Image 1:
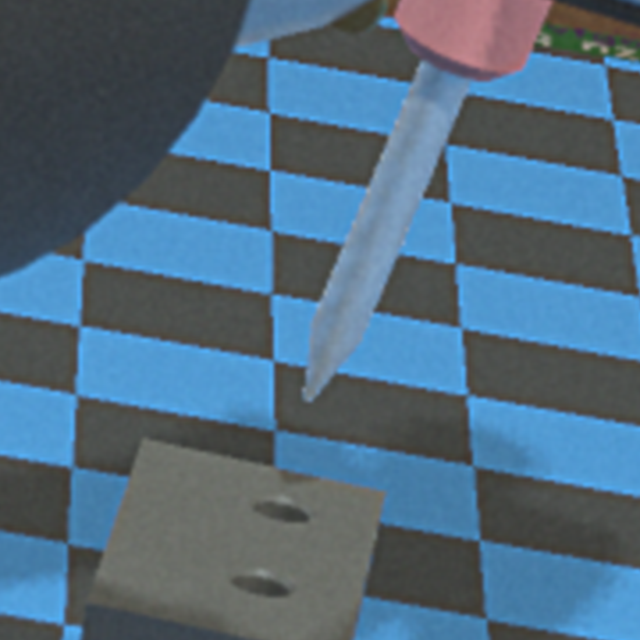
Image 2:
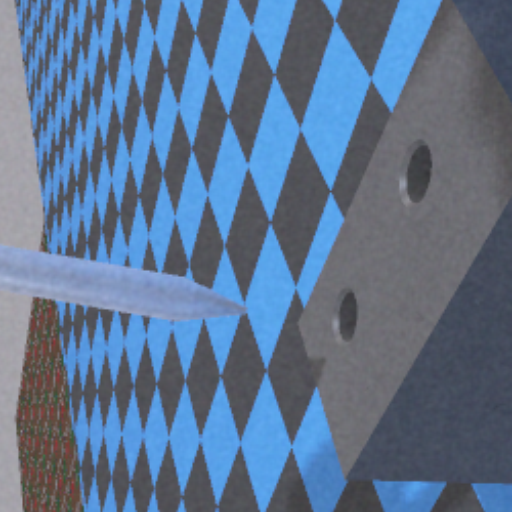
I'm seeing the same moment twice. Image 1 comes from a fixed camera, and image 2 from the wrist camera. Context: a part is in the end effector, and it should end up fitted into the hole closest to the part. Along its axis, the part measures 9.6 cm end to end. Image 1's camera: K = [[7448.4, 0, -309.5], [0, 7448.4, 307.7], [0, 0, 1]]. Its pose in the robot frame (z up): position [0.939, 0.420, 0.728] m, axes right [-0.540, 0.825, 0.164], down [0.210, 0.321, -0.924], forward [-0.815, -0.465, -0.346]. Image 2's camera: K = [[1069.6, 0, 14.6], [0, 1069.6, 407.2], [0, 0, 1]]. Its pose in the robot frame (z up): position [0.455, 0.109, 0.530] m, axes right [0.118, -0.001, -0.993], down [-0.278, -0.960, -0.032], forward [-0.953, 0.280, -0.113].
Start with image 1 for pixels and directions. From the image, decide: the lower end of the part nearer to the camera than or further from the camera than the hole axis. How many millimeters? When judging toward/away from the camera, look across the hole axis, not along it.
nearer, 0.1 mm

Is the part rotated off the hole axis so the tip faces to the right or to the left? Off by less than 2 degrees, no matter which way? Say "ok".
left

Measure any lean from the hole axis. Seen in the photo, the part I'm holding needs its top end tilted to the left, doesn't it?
Yes

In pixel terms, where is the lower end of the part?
[307, 400]

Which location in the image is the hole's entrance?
[282, 508]

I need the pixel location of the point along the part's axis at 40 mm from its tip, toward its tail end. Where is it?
[469, 15]

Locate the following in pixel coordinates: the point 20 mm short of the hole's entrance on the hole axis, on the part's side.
[324, 309]

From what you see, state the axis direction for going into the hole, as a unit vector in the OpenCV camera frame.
[-0.16, 0.92, 0.35]

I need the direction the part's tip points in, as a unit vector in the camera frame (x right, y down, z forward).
[-0.34, 0.87, 0.36]

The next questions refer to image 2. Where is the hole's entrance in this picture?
[344, 316]

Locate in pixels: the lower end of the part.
[246, 310]

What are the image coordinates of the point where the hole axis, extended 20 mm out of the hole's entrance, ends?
[164, 309]

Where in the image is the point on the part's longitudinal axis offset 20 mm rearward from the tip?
[62, 278]

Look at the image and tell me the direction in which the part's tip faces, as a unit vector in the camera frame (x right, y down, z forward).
[0.99, 0.17, 0.00]

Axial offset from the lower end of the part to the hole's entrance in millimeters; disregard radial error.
11.0 mm

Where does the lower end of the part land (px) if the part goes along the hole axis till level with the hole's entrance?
[344, 315]

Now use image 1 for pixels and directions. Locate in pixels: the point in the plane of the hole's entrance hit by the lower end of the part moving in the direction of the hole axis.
[284, 509]

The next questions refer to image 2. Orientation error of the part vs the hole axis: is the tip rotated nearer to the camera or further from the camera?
nearer
